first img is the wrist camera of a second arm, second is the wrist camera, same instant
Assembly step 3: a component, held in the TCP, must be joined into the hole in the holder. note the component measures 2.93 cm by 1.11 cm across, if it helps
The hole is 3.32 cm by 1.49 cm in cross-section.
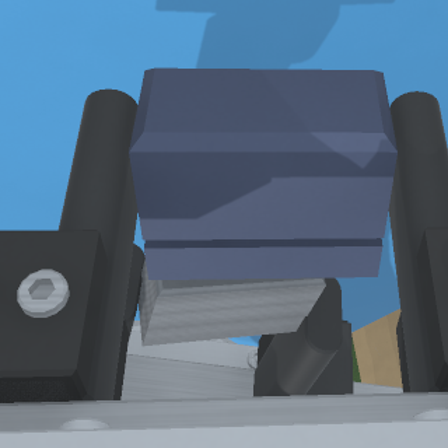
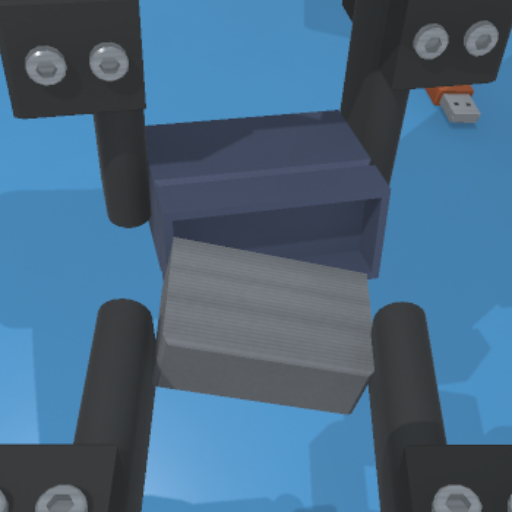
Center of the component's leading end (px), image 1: x=241, y=259
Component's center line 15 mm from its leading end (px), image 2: x=263, y=353
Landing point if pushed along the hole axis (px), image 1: x=240, y=234
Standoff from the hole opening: 6.5 mm
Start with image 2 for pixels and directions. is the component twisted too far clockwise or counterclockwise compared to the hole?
clockwise
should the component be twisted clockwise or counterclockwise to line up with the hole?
counterclockwise
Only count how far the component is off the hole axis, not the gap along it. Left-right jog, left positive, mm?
-3.9 mm
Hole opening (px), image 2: x=279, y=248
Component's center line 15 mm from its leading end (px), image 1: x=223, y=300
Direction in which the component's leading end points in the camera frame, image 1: [0.30, -0.63, -0.71]
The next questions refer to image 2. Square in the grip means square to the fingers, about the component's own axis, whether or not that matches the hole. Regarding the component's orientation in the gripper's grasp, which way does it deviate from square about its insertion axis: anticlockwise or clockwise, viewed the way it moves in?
Clockwise
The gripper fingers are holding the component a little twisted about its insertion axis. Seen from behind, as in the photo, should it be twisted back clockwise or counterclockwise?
Counterclockwise
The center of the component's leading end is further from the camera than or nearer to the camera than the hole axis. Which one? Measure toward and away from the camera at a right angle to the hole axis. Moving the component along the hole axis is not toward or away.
Nearer
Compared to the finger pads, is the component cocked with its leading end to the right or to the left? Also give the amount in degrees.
0°
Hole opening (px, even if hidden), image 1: x=264, y=235
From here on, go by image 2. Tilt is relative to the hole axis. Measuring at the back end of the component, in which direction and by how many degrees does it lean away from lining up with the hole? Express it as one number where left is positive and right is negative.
+16°
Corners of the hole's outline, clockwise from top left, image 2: x=172, y=220, x=381, y=197, x=371, y=272, x=177, y=298
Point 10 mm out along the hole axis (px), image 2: x=295, y=286
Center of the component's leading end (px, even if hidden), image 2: x=263, y=277
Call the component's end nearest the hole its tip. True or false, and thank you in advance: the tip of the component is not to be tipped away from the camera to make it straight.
False
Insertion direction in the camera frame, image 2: [-0.28, -0.65, 0.71]
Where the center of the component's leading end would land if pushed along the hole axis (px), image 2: x=254, y=252
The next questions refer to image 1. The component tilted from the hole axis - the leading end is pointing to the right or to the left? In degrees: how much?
14° right
